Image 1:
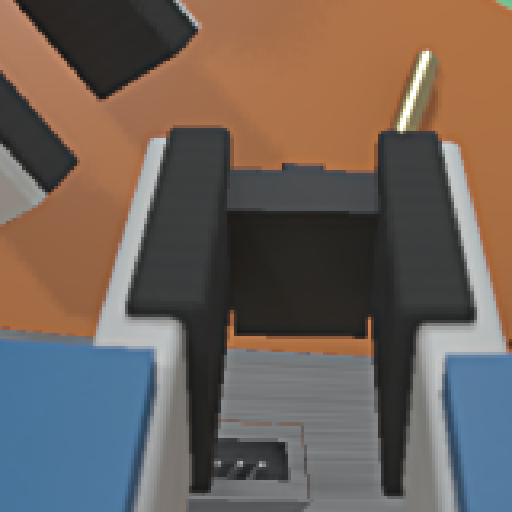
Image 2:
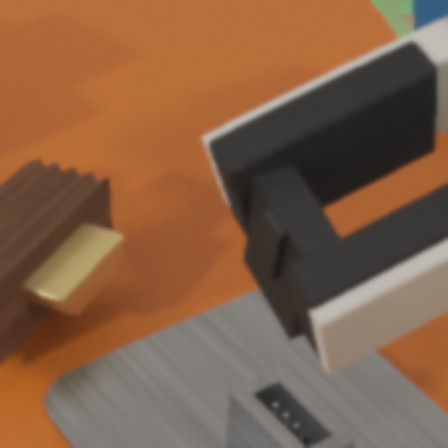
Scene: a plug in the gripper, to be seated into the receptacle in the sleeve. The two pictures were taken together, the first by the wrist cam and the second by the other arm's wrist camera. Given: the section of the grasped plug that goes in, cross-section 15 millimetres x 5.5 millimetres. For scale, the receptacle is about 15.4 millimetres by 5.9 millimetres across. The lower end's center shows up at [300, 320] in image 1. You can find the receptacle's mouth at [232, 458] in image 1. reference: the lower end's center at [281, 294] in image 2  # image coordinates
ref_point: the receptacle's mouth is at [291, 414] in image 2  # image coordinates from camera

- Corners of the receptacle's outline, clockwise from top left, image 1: [174, 435], [285, 441], [290, 481], [176, 477]
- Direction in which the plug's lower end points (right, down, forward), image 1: [-0.01, 0.79, 0.62]
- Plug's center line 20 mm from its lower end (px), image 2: [299, 216]
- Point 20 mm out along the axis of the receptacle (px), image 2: [304, 327]
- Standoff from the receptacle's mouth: 28.9 mm
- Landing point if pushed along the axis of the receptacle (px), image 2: [266, 425]
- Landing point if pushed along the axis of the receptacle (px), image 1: [232, 422]
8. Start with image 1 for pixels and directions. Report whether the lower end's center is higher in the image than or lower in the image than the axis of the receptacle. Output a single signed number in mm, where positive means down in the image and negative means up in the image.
-5.3
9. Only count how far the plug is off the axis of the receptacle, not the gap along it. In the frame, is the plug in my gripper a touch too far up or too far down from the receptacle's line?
up
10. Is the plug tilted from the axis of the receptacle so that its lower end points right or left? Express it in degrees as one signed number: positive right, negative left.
+17
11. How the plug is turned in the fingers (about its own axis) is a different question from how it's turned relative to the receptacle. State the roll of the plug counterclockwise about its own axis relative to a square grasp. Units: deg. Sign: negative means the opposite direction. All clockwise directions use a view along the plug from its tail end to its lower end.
0
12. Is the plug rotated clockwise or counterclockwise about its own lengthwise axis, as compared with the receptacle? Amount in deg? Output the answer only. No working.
Clockwise, 9°
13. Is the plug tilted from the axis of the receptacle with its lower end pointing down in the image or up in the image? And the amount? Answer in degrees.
Down, 9°
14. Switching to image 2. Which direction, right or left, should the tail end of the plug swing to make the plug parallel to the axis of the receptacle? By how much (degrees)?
Left, 4°
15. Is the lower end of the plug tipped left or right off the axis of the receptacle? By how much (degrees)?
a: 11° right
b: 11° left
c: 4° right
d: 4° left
d
